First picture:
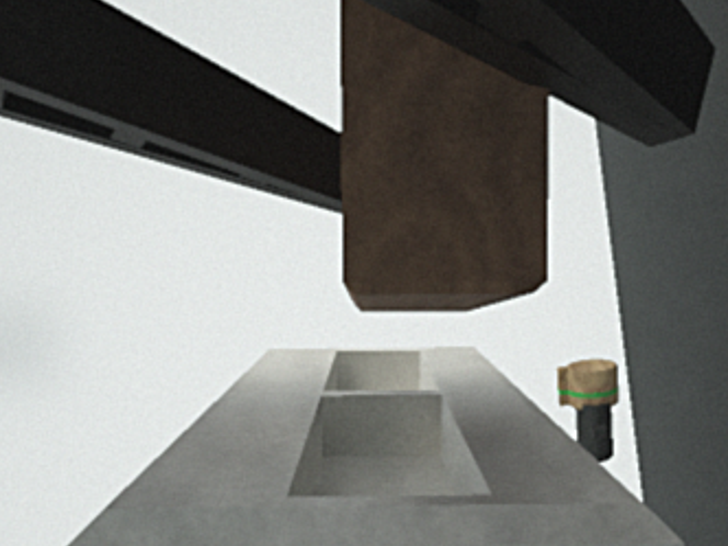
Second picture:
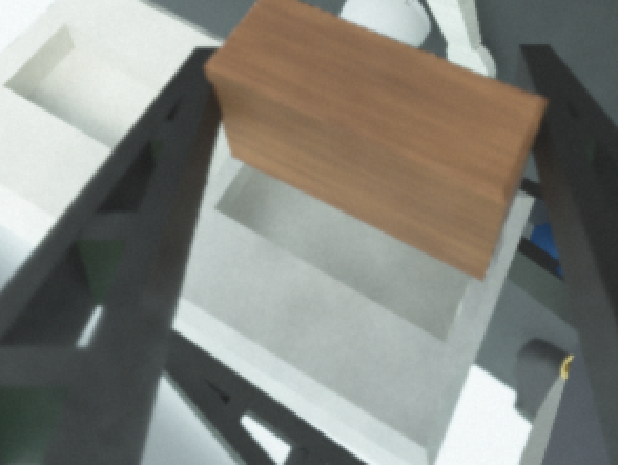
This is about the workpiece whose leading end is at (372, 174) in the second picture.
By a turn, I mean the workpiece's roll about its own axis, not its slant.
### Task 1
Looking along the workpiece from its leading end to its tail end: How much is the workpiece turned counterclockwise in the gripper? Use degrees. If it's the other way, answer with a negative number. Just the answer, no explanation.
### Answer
27

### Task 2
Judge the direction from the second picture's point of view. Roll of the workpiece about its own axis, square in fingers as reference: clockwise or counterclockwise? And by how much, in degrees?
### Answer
27° clockwise
